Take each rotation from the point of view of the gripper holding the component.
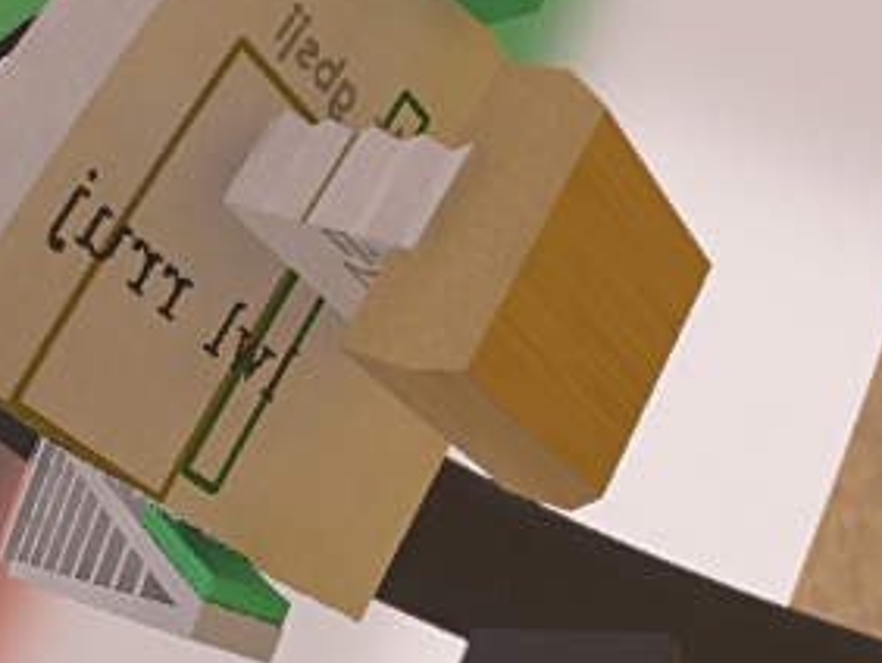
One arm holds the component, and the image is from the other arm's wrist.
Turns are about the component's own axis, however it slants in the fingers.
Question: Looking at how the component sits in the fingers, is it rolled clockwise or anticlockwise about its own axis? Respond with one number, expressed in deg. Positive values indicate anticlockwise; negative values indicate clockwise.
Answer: 12
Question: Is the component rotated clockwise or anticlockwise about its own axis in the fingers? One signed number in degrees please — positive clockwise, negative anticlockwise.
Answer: -12
